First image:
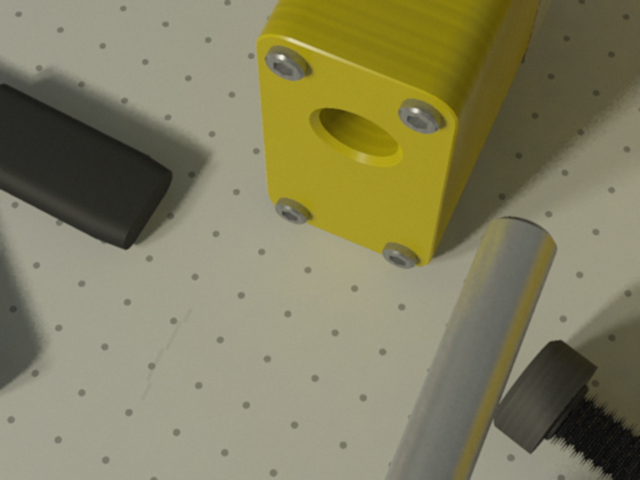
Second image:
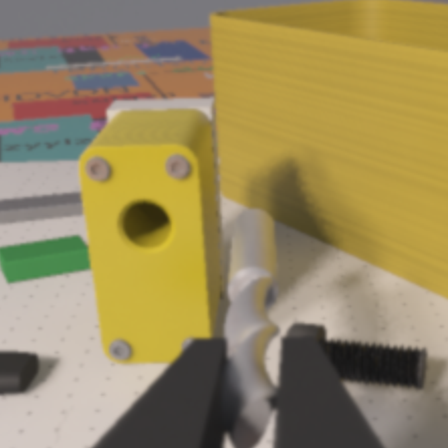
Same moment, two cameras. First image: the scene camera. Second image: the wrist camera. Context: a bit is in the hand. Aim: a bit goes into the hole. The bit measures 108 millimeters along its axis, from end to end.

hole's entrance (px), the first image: (355, 138)
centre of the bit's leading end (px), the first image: (524, 232)
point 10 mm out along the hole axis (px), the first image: (329, 191)
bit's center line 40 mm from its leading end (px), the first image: (430, 471)
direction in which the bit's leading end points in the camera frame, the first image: [0.39, -0.84, 0.38]
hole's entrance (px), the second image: (146, 226)
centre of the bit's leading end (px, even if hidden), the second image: (254, 227)
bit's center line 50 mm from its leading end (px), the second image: (253, 295)
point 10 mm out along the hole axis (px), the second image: (141, 238)
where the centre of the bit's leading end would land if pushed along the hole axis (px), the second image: (254, 222)
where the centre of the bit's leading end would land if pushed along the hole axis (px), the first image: (534, 209)
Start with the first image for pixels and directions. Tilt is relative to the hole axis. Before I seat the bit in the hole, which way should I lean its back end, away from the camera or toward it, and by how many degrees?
Away from the camera, by 2 degrees.
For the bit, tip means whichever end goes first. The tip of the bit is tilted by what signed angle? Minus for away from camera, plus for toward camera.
-2°
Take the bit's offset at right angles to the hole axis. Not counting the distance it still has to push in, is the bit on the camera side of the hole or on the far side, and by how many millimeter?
On the camera side, 3 mm.
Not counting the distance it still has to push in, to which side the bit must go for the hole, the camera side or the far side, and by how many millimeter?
To the far side, 3 mm.
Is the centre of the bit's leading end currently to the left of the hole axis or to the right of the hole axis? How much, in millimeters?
right, 30 mm
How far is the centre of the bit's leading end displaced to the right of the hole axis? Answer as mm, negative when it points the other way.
30
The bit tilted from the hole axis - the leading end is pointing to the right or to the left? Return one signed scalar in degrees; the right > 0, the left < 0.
-1
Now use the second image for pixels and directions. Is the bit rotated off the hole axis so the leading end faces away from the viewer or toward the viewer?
away
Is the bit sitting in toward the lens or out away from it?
in
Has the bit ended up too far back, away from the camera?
No
